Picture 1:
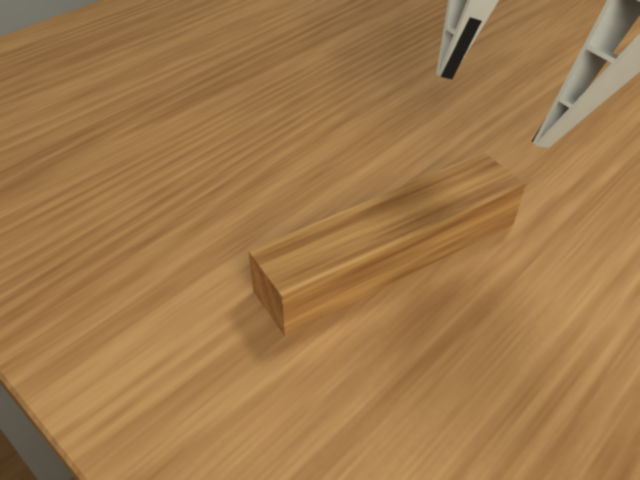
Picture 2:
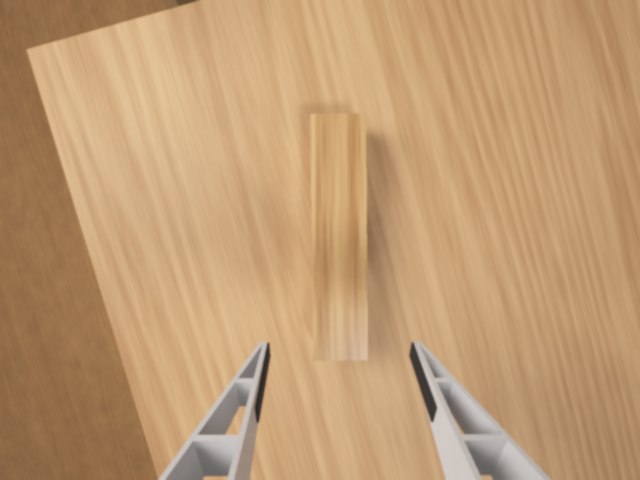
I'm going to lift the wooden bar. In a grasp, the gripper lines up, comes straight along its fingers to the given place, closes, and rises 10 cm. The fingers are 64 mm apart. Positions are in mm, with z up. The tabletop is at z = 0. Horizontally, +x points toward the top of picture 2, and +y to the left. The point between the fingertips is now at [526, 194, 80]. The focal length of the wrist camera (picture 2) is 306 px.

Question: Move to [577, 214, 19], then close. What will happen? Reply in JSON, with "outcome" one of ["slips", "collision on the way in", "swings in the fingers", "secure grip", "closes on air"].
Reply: {"outcome": "collision on the way in"}

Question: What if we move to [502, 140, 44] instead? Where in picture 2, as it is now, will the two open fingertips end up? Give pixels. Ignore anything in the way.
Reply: [373, 364] and [483, 364]
